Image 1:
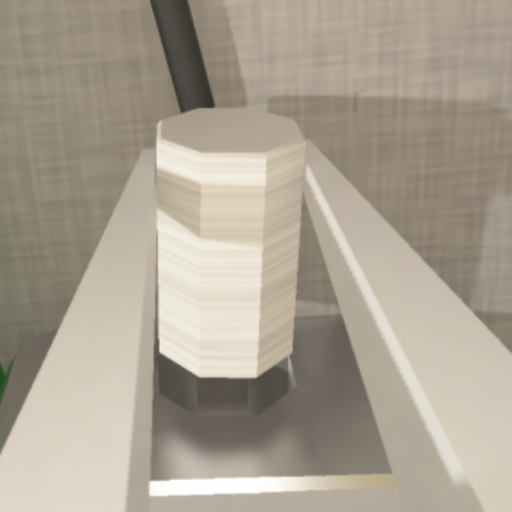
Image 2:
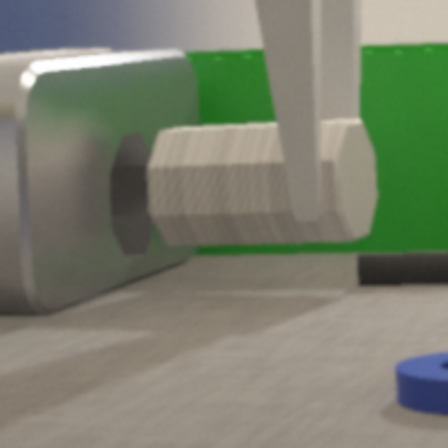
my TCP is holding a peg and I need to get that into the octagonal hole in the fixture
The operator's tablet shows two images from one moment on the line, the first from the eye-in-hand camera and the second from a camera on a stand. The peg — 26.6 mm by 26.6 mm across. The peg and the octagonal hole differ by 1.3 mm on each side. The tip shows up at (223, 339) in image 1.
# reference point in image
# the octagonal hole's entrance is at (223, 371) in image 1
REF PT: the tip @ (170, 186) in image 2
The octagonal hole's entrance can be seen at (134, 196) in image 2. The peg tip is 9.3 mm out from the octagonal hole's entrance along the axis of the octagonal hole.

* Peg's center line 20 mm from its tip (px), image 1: (225, 254)
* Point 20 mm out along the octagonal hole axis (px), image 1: (220, 289)
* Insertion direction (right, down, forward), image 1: [0.08, 0.94, 0.34]
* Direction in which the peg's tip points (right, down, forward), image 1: [0.02, 0.93, 0.38]
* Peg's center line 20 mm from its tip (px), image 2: (249, 183)
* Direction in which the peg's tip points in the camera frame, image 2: [-0.93, 0.05, 0.37]
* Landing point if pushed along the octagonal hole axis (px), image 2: (133, 186)
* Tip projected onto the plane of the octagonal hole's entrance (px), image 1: (225, 377)
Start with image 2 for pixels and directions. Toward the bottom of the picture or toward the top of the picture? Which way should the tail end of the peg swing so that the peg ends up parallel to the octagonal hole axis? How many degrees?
1° down
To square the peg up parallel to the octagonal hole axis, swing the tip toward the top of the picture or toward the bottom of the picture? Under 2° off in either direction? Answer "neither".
neither
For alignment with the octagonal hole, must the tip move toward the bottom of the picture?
Yes
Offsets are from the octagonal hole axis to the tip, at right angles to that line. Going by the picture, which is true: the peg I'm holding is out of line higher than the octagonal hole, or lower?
higher
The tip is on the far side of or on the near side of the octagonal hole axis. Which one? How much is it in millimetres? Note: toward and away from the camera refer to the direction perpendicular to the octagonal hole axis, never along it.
0.4 mm to the near side
